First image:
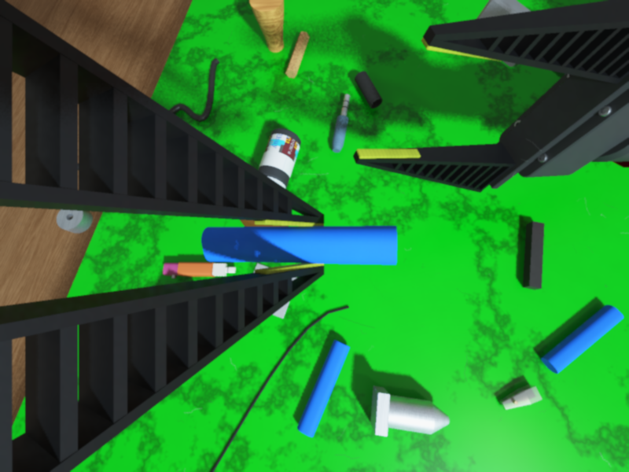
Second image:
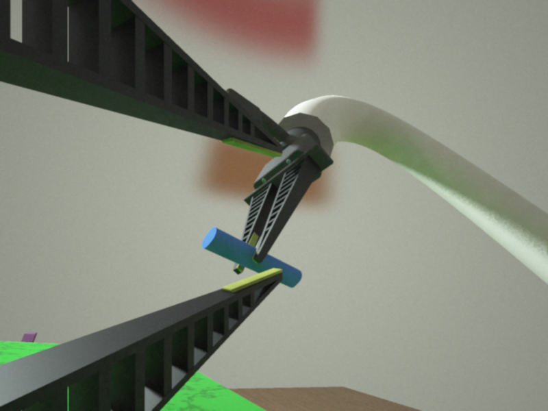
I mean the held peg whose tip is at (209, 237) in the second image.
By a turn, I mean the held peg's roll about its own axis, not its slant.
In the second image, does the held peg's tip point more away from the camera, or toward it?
Toward

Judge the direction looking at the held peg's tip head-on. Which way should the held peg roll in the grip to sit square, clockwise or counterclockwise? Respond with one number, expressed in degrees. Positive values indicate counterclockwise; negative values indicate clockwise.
-26

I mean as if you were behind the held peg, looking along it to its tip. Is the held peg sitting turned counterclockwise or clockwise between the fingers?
Clockwise
